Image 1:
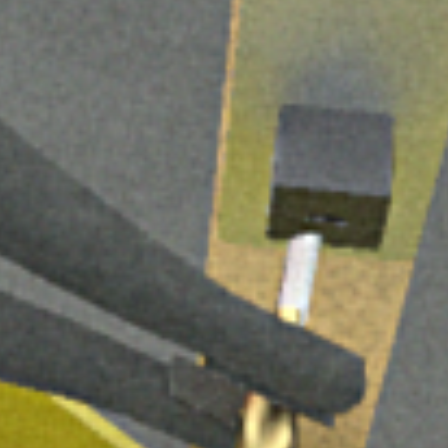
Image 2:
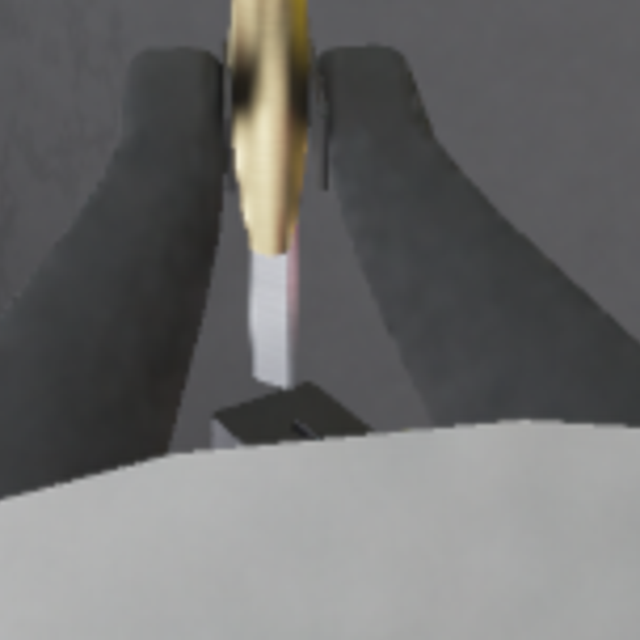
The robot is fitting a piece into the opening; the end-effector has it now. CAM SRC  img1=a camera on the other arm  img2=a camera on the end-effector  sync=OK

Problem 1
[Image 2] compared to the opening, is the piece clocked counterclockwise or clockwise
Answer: counterclockwise
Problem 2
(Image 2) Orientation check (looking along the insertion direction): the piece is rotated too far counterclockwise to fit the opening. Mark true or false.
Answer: True
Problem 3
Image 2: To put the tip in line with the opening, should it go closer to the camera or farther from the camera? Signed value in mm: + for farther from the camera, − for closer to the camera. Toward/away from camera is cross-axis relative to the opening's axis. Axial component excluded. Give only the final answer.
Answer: +5.8
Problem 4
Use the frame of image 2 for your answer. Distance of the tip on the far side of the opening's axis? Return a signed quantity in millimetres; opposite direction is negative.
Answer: -5.8
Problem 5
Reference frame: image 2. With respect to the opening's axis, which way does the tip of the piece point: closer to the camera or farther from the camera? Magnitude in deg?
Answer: Farther, 7.0°
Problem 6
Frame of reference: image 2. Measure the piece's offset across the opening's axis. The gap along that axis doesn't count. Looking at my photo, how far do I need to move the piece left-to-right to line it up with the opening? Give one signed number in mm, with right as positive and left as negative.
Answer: +3.0 mm
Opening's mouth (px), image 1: (327, 218)
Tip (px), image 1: (303, 237)
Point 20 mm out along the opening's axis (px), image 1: (318, 351)
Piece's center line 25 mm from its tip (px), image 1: (272, 401)
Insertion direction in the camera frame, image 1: [0.12, -0.82, 0.56]
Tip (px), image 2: (272, 381)
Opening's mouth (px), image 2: (307, 436)
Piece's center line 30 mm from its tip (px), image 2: (269, 35)
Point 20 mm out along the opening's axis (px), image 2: (312, 209)
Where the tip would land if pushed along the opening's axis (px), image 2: (270, 474)
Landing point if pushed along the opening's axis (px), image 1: (307, 186)
